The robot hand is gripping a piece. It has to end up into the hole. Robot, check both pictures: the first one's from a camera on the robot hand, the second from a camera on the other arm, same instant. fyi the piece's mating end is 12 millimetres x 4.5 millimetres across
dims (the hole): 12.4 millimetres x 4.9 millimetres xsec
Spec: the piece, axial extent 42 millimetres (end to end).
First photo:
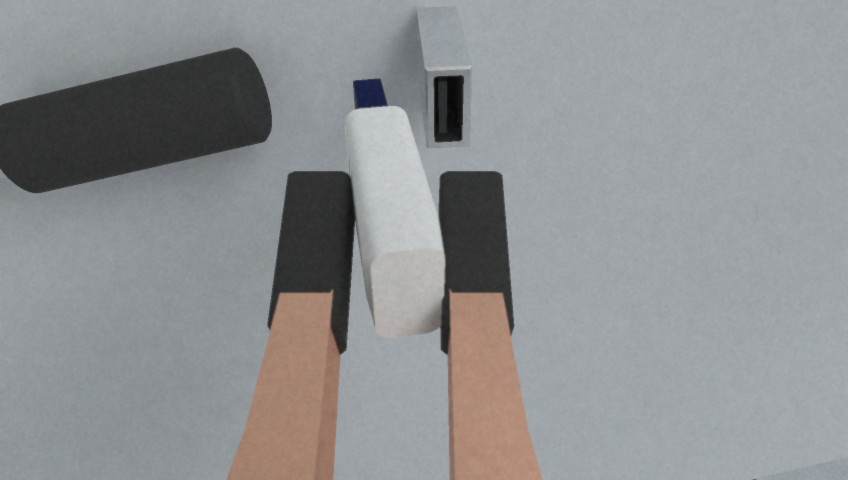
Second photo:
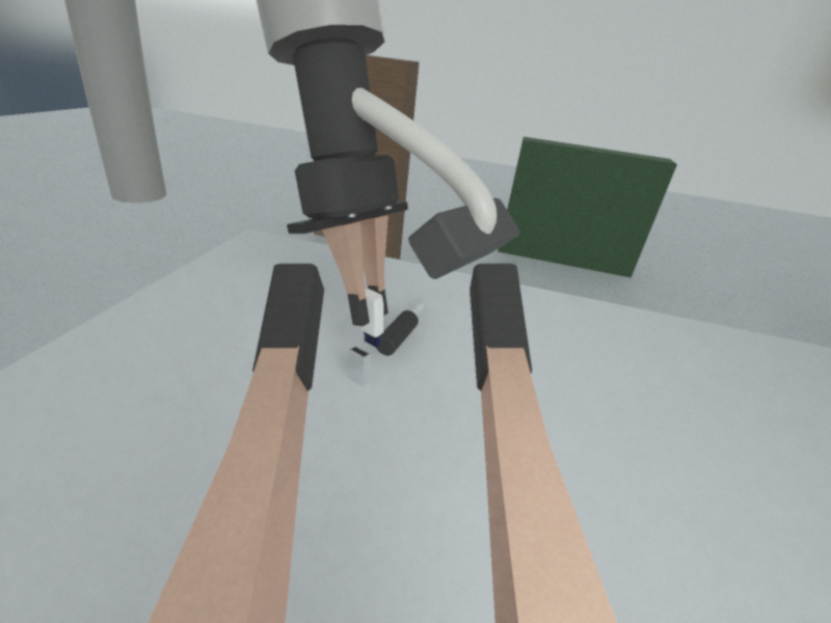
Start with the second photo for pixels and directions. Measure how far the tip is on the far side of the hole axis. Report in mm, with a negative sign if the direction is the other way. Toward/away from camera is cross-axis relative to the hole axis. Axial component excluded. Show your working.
The second photo: tip at [372, 343], hole at [359, 351]
The first photo: tip at [368, 112], hole at [448, 110]
Let g be the gap along the axis, d the offset away from the second photo's camera, and s the offset to the right in the second photo
s ≈ 8.6 mm
In the second photo it looks 6.2 mm out along the axis: 0.8 g + 0.6 d - 0.01 s = 6.2
In the first photo it looks -12.9 mm across the axis (right is positive): -0.88 d - 0.48 s = -12.9
Solving: g = 0.4 mm, d = 10.0 mm
So: 10.0

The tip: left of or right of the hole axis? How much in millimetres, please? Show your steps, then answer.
Tip at [372, 343], hole at [359, 351]
Gap along the axis ≈ 0.4 mm
Pushed straight in, it lands at [372, 343]
Its miss has a component of 12.2 px right
Scale that way ≈ 1.42 px/mm
Offset = 12.2 / 1.42 = 8.6 mm
So: 8.6 mm right

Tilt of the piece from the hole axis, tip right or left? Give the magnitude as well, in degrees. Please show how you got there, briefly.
Tip at [372, 343]
30 mm back along its center line: [371, 309]
If it were straight, that would be at [374, 307]
The difference has a component of 3.2 px left
At about 1.48 px/mm, that's 3.2 / 1.48 = 2.2 mm
Its tail end leans asin(2.2 / 30) = 4° that way, so its tip points right
So: 4° right

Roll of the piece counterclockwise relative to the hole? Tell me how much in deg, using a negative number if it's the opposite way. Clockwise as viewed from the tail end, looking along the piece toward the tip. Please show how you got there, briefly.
Across its tip, its midline runs from [366, 339] to [378, 346]
Matched to the hole, that would run from [365, 340] to [378, 346]
So it's rolled about 1° clockwise
So: -1

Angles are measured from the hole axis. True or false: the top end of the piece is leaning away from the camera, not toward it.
False

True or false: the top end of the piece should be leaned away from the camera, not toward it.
True
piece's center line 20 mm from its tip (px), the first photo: [384, 182]
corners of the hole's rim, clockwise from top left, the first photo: [433, 76], [463, 75], [462, 141], [434, 142]
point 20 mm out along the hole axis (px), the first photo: [461, 180]
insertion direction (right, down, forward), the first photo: [-0.06, -0.66, 0.75]
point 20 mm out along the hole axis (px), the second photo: [360, 327]
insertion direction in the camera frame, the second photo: [-0.11, 0.85, 0.52]
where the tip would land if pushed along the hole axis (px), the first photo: [368, 111]
